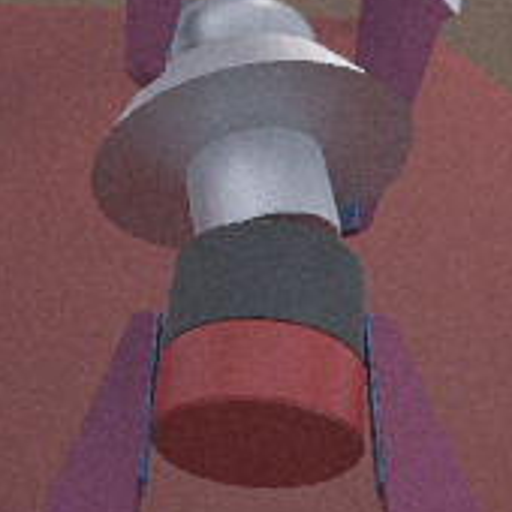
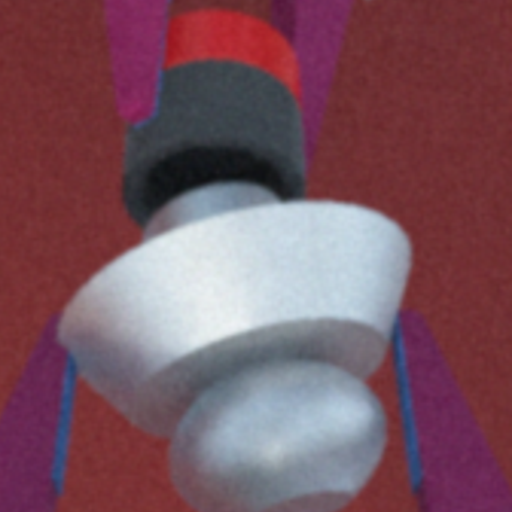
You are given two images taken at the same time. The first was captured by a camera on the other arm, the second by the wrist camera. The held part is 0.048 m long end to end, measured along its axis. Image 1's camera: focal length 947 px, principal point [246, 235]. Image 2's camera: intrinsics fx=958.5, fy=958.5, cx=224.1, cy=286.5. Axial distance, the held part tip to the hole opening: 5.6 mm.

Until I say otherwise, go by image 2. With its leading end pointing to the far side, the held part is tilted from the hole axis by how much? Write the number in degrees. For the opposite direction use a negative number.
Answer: -5
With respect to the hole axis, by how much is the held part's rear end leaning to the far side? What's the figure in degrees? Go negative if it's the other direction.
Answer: +5
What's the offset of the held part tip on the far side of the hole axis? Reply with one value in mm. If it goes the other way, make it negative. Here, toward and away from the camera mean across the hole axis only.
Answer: 0
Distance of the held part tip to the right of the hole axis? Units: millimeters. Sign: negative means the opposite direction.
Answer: 0
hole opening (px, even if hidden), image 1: [268, 277]
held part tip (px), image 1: [271, 249]
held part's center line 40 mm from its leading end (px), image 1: [231, 61]
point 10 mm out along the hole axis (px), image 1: [271, 227]
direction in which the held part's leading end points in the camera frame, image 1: [0.17, 0.85, -0.49]
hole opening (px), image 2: [213, 199]
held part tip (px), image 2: [212, 225]
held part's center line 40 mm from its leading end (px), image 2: [280, 455]
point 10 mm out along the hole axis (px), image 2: [213, 247]
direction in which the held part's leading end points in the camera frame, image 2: [-0.25, -0.85, 0.47]
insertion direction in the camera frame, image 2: [0.00, -0.83, 0.56]
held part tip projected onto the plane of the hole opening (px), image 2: [212, 198]
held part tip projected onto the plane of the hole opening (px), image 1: [269, 277]
